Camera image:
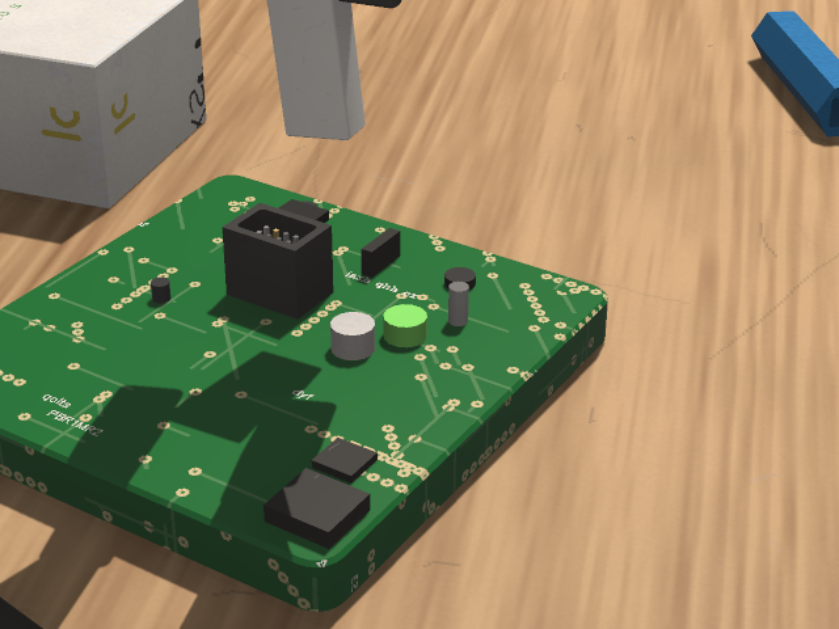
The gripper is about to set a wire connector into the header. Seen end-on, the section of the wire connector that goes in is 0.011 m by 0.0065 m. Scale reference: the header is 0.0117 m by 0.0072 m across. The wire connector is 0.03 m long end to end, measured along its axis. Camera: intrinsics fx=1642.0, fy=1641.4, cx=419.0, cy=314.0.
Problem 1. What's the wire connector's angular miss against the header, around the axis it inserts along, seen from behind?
8.9 degrees counterclockwise
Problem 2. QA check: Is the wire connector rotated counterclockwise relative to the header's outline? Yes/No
Yes
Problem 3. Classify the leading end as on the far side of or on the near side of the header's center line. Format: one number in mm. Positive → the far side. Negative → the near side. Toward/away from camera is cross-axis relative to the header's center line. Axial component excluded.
-7.3
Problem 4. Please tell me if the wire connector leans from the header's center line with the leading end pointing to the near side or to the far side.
Near side
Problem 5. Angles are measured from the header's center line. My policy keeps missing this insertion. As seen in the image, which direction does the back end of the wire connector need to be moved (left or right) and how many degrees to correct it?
Right, 5.5 degrees
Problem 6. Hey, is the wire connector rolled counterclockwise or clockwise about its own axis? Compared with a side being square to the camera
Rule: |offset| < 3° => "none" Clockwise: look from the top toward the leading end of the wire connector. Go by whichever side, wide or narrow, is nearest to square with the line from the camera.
Clockwise
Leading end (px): (326, 131)
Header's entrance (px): (277, 226)
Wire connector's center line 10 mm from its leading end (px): (317, 69)
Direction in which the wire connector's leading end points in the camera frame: [0.10, 0.88, 0.46]
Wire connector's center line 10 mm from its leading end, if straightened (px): (324, 70)
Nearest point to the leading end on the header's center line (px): (271, 112)
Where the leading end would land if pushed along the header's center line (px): (329, 246)
